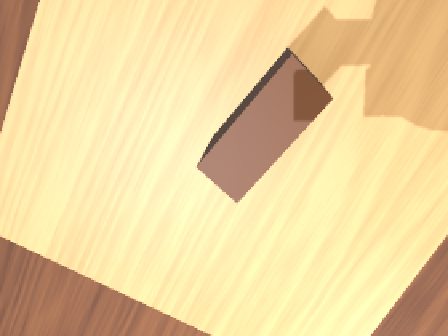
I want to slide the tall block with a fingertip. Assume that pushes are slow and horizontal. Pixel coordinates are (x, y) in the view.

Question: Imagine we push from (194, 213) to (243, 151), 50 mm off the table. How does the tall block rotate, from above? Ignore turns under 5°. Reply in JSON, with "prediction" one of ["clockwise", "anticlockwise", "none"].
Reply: {"prediction": "none"}
